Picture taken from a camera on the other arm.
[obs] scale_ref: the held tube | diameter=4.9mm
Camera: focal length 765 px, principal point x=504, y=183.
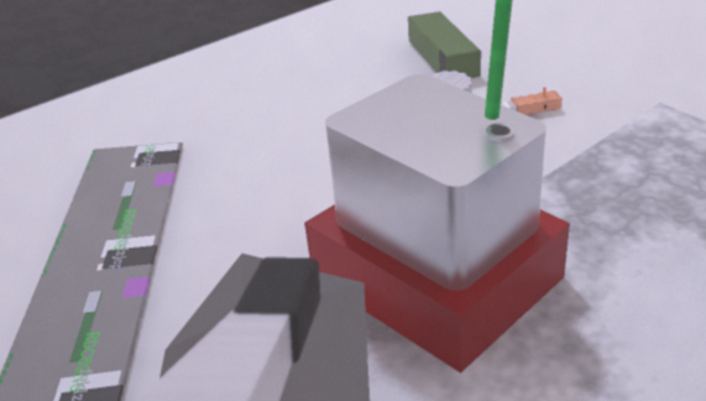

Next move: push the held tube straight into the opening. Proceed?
No. Swing the held tube's rear end 4° to the left and 9° away from the viewer, pivoting on its lower end. Shift the held tube 3 mm to the right and 7 mm toward the viewer. Then guide it straight in.
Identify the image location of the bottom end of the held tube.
x=491, y=115
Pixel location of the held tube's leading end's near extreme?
x=491, y=120
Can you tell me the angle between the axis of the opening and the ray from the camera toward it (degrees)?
59
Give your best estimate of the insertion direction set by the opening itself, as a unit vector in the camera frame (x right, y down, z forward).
[-0.03, 0.82, 0.57]
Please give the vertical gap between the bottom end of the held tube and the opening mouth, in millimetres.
2
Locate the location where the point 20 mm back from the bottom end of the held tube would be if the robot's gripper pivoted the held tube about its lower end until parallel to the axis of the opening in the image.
x=493, y=57
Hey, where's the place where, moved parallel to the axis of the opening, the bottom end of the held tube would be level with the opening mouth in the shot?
x=491, y=119
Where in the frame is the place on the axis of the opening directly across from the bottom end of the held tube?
x=500, y=125
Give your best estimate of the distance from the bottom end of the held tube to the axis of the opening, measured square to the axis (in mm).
7
